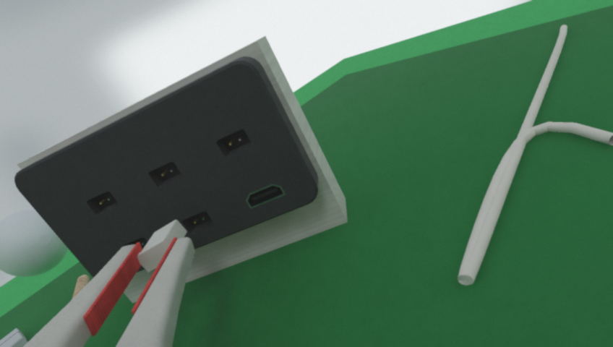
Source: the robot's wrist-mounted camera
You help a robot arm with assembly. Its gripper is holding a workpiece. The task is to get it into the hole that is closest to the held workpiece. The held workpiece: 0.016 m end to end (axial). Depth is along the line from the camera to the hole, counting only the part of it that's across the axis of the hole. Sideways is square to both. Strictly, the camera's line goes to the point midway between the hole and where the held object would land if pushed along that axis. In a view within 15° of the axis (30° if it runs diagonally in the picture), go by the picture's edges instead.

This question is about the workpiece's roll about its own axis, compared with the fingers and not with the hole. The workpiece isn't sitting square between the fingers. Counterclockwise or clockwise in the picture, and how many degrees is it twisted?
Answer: Counterclockwise, 23.2°
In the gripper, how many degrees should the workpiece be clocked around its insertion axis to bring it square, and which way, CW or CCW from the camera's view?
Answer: 23.2° CW
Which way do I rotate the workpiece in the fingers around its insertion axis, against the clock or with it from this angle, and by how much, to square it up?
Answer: With the clock, 23.2°
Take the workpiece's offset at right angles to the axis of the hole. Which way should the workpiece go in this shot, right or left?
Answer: It should go right.
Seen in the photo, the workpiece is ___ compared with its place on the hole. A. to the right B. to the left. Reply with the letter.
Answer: B
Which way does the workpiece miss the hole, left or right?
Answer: left
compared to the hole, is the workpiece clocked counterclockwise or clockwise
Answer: counterclockwise
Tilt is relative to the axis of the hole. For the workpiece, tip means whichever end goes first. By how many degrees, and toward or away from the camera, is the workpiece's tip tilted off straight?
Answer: 2.8 degrees, away from the camera.
